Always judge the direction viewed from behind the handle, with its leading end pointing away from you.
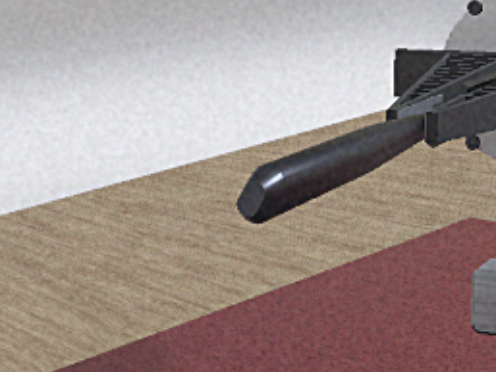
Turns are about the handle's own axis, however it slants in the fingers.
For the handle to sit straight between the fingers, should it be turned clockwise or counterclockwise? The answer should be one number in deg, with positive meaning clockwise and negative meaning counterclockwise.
+30

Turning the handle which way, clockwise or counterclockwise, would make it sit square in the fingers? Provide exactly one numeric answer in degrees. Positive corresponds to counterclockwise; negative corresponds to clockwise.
-30
